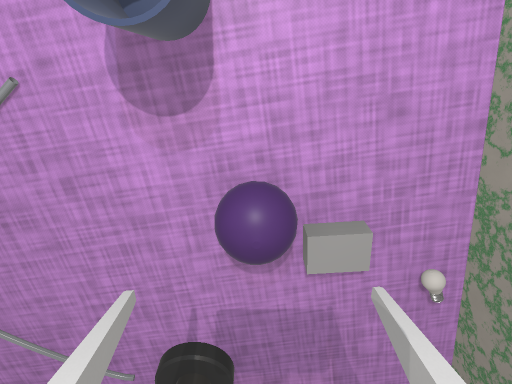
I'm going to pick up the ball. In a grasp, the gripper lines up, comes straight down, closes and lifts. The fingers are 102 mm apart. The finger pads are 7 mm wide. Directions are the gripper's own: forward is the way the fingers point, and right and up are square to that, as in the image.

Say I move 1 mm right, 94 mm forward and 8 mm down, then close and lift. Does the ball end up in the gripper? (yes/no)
no

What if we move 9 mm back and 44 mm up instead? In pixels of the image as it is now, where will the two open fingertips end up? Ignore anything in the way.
[104, 213] and [399, 210]

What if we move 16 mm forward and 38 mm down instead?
[158, 330] and [350, 327]

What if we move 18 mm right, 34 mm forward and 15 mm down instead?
[194, 272] and [377, 269]

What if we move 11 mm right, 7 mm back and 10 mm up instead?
[151, 287] and [408, 283]

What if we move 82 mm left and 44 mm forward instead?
[17, 241] and [198, 239]

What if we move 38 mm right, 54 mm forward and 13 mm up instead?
[231, 210] and [405, 208]

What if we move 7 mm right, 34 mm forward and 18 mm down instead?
[174, 277] and [356, 274]

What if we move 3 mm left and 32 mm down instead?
[139, 349] and [355, 345]
